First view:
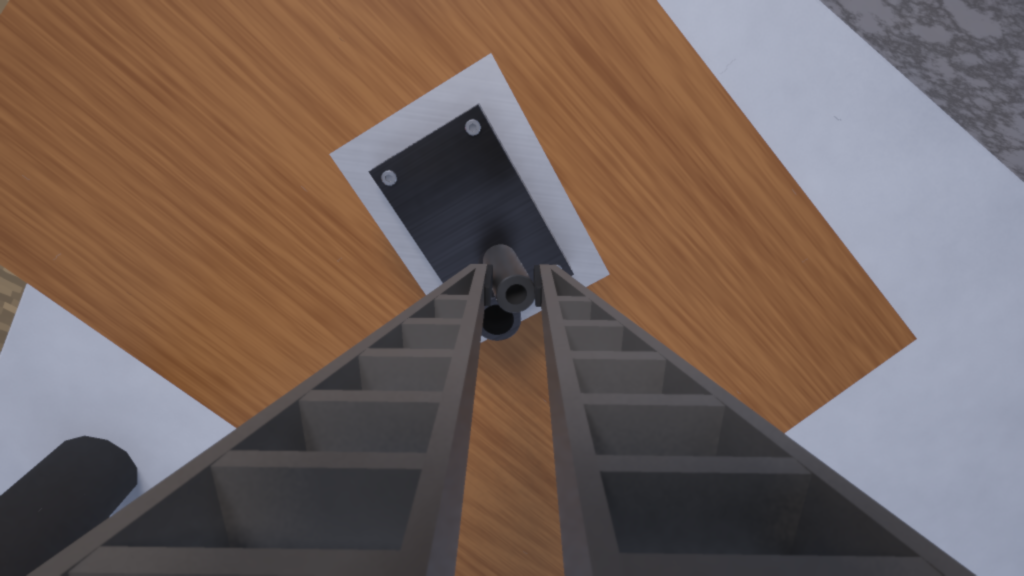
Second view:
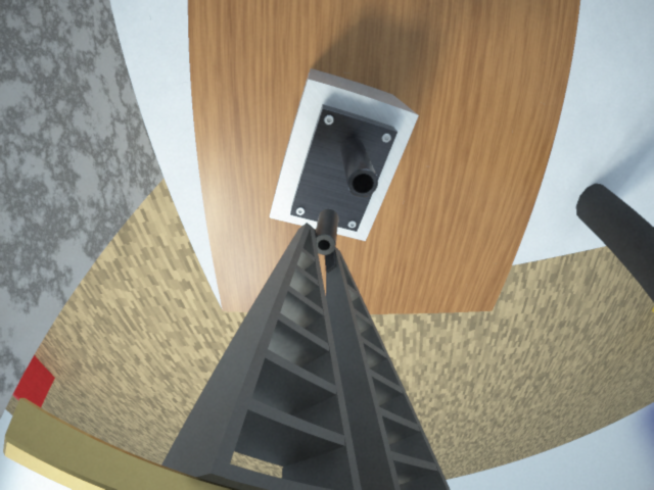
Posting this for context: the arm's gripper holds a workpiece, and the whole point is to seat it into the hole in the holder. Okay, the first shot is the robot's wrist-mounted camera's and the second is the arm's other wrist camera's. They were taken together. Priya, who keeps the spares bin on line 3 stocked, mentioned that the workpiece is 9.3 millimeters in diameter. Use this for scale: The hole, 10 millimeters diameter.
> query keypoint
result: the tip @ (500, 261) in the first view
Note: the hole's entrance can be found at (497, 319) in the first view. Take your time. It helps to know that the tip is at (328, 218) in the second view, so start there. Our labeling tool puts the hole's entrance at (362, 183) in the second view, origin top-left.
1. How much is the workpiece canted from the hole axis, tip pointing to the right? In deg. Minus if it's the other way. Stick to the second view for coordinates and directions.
5
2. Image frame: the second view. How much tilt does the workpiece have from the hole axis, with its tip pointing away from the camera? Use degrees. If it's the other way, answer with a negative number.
6
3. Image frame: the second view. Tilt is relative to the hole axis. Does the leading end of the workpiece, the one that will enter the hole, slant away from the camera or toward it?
away
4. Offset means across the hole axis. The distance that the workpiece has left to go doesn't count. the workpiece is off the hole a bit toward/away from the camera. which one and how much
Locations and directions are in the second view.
away, 10.6 mm
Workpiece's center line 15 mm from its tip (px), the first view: (509, 279)
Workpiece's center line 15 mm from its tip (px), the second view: (326, 233)
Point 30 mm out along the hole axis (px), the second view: (372, 215)
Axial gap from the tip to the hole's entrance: 7.8 mm
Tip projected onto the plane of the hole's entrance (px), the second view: (328, 210)
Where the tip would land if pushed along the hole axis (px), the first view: (499, 252)
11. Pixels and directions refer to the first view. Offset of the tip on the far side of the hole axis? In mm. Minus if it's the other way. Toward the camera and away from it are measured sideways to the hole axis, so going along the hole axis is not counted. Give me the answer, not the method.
-21.0
